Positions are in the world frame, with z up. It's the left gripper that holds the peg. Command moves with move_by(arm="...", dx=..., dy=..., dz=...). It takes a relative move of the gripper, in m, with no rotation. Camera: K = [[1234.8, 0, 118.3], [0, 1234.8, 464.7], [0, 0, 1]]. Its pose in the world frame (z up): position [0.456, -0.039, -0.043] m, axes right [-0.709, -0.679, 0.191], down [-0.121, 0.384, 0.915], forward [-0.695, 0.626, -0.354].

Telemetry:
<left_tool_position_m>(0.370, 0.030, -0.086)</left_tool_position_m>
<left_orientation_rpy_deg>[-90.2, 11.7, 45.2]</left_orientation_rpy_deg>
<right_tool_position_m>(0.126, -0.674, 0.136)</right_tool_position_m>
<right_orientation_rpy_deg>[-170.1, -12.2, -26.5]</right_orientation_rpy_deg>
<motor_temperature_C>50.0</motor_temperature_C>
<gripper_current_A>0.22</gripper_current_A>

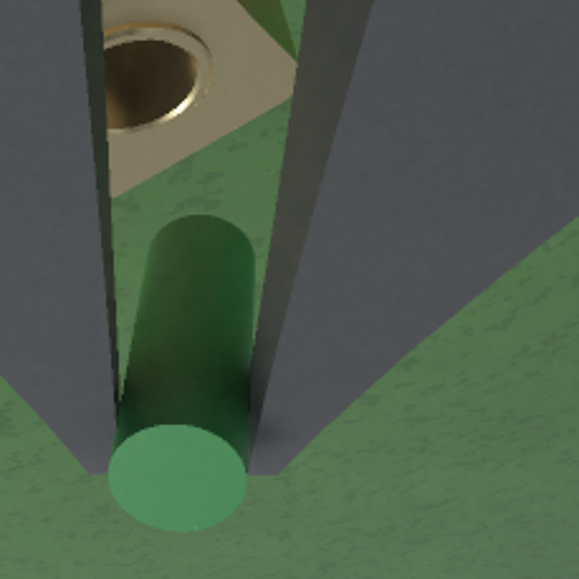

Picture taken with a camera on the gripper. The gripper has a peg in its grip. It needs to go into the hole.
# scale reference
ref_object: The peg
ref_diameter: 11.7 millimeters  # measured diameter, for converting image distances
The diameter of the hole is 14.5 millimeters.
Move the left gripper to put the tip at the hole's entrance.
move_by(arm="left", dx=0.007, dy=-0.002, dz=-0.019)
